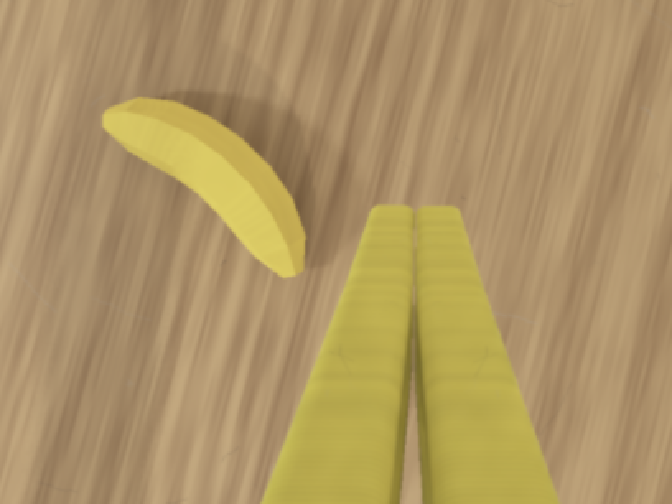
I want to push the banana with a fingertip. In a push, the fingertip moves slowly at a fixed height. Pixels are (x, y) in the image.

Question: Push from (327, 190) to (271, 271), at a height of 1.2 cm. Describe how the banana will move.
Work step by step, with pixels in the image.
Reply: In the image, it goes mostly down.
The center of mass is at (215, 173).
The push's line passes right of the center of mass.
Pushing down, right of the center of mass, turns it clockwise.
Answer: It slides, and turns clockwise by about 25° (seen from above).
